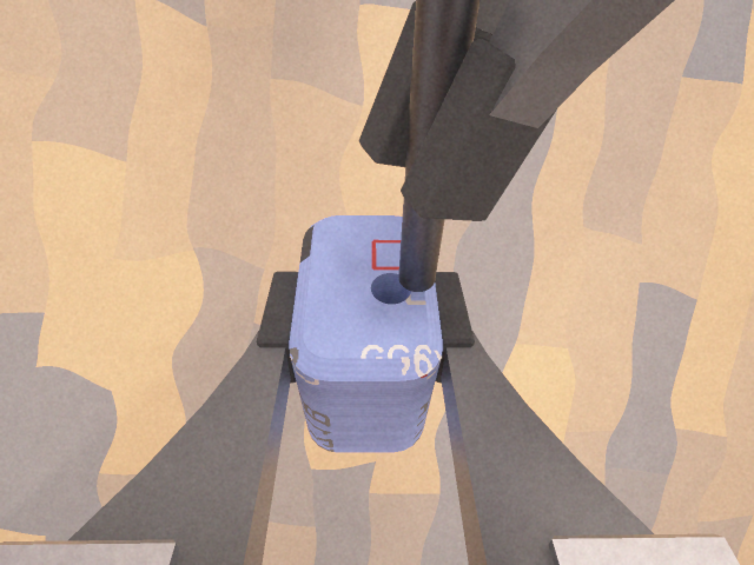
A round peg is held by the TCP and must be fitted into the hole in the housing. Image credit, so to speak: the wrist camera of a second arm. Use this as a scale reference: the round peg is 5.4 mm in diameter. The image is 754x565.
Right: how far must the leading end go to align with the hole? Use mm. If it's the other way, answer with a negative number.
-4
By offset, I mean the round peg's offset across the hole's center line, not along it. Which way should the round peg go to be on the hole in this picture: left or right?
left
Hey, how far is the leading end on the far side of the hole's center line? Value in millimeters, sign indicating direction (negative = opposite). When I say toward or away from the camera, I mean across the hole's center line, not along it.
2
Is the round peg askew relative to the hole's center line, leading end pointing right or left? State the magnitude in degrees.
1 degree right
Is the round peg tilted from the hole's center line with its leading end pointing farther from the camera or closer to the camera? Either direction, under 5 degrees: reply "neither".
neither
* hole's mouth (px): (391, 288)
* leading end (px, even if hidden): (416, 280)
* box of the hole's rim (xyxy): [370, 273, 411, 304]
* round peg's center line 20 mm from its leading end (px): (429, 168)
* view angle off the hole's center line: 40 degrees
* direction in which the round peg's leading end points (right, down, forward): [-0.01, 0.64, 0.77]
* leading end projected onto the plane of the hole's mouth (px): (416, 281)
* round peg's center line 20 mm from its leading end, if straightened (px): (431, 167)
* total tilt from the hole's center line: 1 degree
